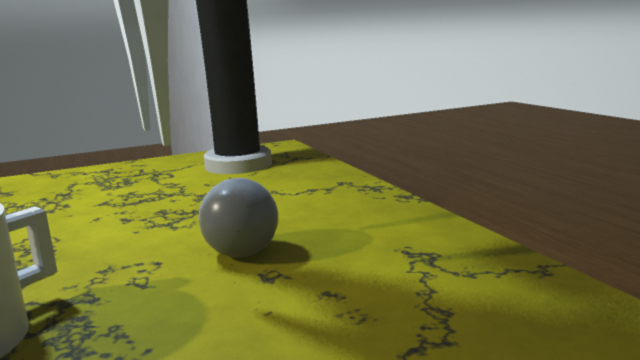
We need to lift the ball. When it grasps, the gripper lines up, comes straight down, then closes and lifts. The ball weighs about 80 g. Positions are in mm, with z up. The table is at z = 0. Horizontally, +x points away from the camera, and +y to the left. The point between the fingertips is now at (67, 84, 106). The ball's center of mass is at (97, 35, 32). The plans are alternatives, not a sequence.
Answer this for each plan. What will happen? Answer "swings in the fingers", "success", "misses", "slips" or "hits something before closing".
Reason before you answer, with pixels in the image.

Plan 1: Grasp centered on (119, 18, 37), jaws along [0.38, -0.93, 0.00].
Open fingertips: (224, 207) and (296, 196)
Their height above the table: 37 mm
Way in: a finger hits the ball at (222, 181).
Answer: hits something before closing

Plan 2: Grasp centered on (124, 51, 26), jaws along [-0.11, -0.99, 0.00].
Open fingertips: (189, 213) and (261, 213)
Their height above the table: 26 mm
Way in: a finger hits the ball at (258, 187).
Answer: hits something before closing
